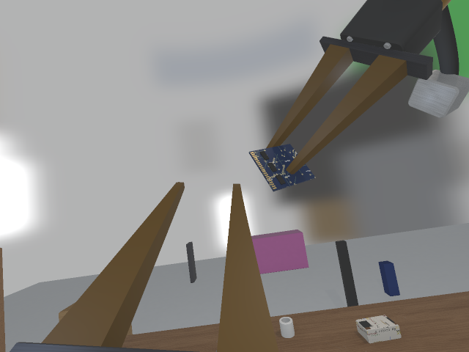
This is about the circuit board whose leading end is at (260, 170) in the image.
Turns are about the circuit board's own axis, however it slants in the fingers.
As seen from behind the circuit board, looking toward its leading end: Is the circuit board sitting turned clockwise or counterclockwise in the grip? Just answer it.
Counterclockwise
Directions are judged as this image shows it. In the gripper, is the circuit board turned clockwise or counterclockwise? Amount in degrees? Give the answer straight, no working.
Clockwise, 18°
